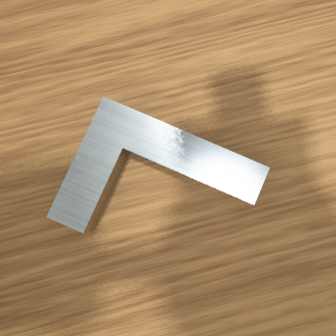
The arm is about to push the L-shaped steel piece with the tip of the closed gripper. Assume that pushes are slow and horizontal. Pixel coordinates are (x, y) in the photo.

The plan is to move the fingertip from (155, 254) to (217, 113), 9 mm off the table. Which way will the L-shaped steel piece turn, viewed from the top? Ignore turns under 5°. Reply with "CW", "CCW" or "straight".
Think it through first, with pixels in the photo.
In the photo, it goes mostly up.
The center of mass is at (150, 162).
The push's line passes right of the center of mass.
Pushing up, right of the center of mass, turns it counterclockwise.
Answer: CCW
